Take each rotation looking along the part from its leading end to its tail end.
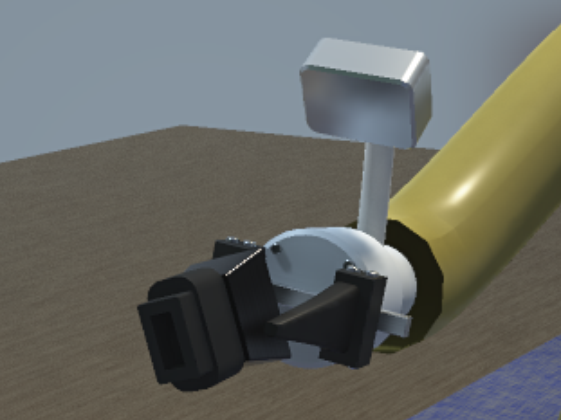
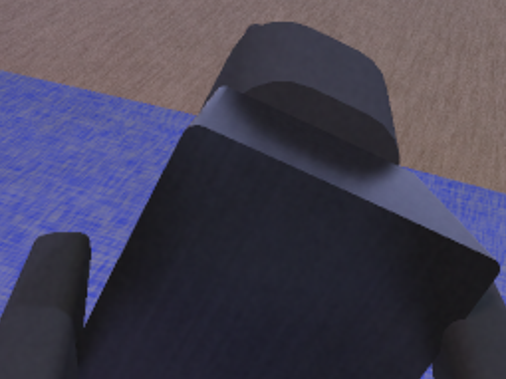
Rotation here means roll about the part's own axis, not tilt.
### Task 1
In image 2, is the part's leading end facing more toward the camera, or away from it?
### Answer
Away
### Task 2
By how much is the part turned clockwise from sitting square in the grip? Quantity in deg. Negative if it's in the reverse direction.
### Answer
-26
